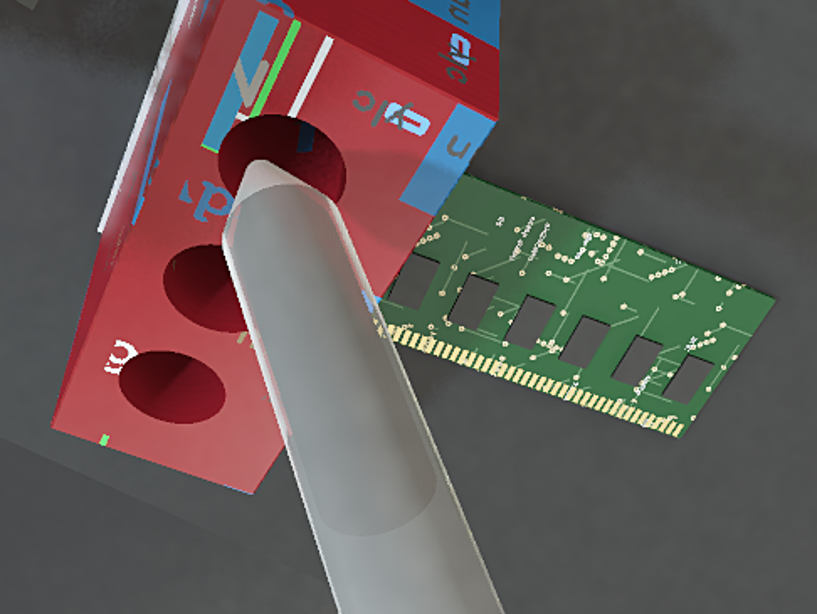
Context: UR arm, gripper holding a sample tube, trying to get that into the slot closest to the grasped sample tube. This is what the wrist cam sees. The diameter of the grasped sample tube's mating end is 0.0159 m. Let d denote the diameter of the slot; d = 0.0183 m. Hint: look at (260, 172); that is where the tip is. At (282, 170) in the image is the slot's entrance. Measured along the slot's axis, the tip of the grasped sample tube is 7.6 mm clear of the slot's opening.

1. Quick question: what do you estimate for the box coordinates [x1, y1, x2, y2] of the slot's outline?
[217, 114, 346, 222]
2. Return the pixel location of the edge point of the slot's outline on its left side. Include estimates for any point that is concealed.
(217, 155)
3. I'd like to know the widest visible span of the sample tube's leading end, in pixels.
29 px
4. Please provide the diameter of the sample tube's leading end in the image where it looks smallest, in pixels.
25 px
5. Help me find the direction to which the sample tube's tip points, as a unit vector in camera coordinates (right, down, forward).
[-0.32, -0.78, 0.53]
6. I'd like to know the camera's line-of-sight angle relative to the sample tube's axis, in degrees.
36 degrees
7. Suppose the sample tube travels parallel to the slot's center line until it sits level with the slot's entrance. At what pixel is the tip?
(266, 137)
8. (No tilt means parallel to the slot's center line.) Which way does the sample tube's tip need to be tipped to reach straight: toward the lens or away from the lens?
Toward the lens, by 7°.
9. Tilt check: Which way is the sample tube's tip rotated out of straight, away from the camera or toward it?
The tip is rotated 7° away from the camera.
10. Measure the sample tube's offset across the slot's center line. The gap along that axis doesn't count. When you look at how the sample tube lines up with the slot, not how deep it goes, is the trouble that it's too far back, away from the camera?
No
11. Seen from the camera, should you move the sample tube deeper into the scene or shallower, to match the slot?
Deeper
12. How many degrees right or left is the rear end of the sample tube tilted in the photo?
18° right.
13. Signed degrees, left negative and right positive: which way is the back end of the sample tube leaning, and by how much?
+18°
